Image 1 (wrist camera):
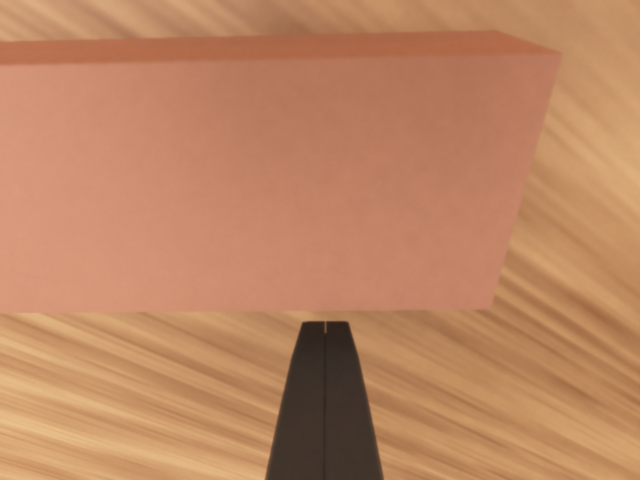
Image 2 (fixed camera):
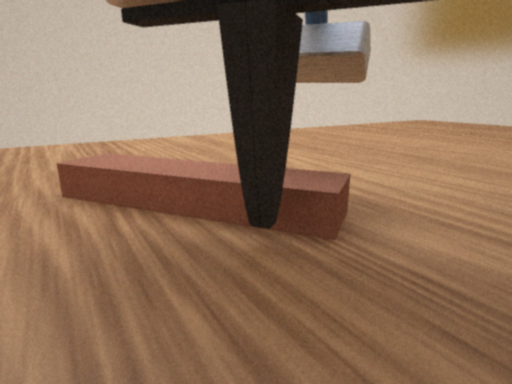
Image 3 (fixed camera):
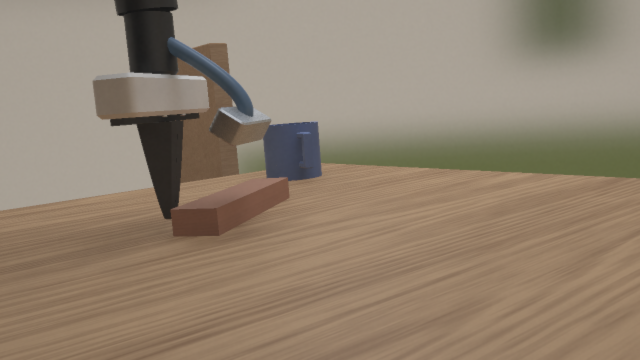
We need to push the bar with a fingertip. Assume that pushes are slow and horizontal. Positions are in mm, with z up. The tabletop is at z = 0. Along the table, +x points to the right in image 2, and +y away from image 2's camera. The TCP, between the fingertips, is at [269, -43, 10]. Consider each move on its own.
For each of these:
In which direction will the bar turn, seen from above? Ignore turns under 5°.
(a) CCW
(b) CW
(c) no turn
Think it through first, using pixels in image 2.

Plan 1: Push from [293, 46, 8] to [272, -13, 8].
Center of mass: [194, 186]
Path: [293, 182] to [266, 209]
Looking along the push, its line passes 55 mm left of the center of mass.
Pushing on the left turns it clockwise.
Answer: b

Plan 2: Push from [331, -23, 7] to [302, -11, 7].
Center of mass: [194, 186]
Path: [377, 217] to [318, 209]
The line of the push goes through the center of mass.
That leaves almost no lever to turn it.
Answer: c
